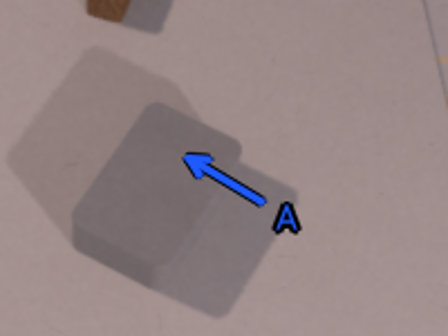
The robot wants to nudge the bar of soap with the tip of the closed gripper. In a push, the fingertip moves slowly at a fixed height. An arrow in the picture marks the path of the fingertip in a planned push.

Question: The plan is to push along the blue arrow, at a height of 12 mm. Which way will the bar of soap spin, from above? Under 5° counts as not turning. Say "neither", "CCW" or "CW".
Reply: CCW
